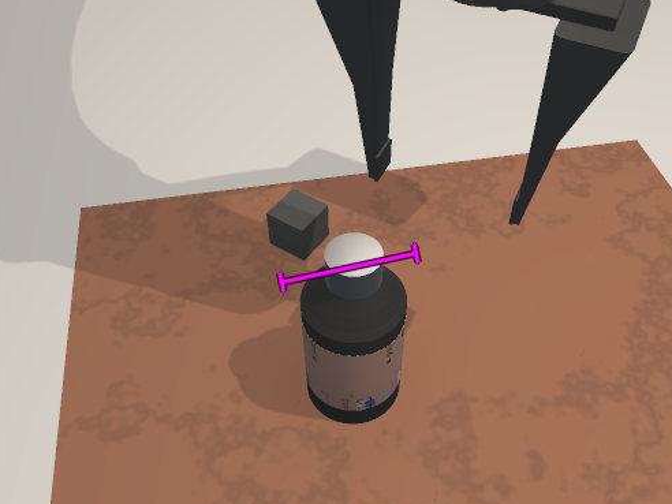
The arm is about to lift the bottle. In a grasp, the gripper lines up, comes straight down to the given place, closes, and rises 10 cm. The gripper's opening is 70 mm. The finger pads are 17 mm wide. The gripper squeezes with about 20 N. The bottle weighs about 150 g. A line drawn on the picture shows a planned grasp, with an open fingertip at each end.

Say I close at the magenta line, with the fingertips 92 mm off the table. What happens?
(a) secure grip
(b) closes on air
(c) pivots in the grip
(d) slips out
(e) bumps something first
a
